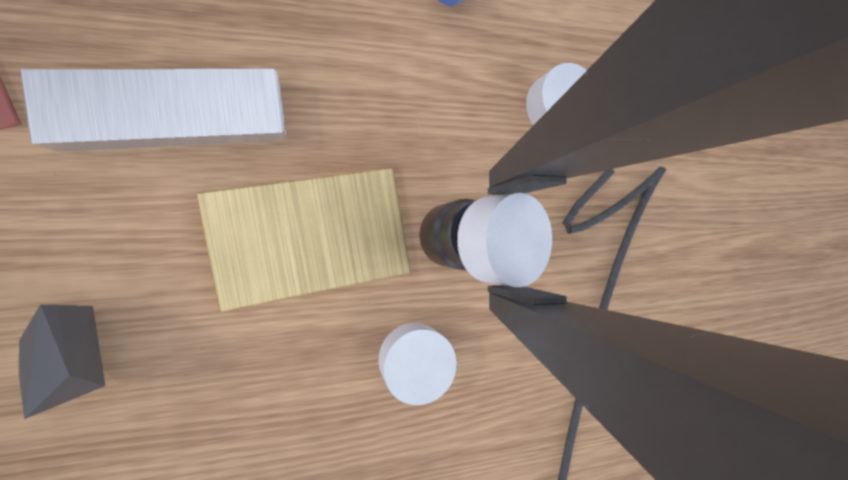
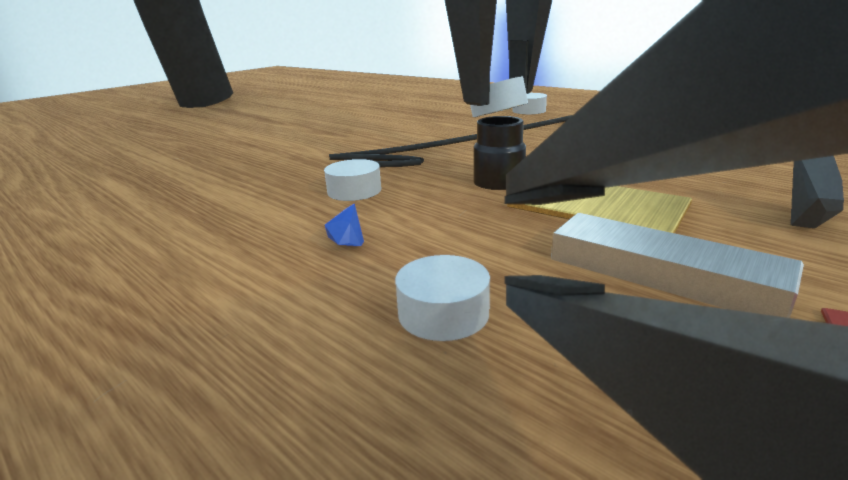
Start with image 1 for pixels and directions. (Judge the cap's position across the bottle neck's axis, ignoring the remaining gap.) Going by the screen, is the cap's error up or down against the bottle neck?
The error is down on the screen.

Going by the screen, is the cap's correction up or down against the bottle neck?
The correction is up on the screen.

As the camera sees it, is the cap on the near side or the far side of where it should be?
the far side

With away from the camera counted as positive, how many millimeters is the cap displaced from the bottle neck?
1.6 mm

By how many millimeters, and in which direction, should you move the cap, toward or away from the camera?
1.6 mm toward the camera

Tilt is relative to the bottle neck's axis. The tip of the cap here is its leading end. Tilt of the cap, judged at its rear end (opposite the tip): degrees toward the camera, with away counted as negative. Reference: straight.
-18°

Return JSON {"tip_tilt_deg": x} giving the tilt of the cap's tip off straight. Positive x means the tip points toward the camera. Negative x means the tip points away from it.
{"tip_tilt_deg": 18}
